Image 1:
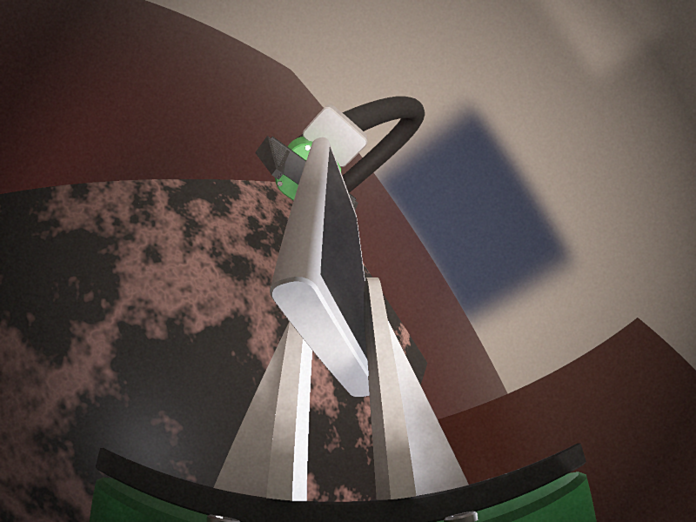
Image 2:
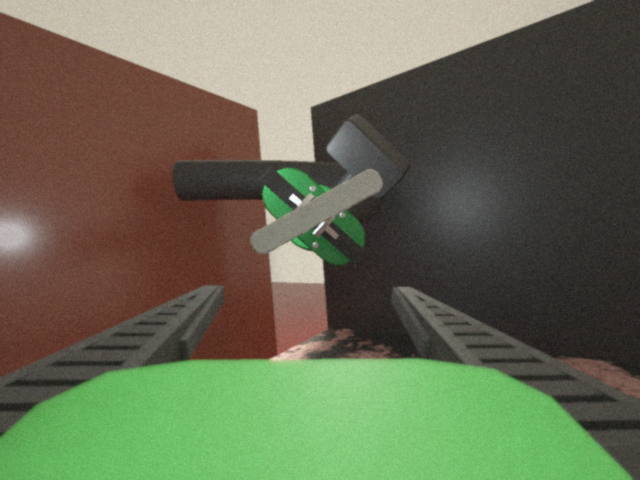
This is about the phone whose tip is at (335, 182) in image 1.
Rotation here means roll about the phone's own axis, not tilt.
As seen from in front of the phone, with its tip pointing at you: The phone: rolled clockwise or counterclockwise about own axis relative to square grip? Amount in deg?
Clockwise, 19°
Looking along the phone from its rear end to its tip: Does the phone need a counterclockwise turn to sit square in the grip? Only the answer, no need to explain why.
No
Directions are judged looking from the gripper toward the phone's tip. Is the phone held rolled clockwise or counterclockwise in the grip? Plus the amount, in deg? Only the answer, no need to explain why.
Counterclockwise, 19°
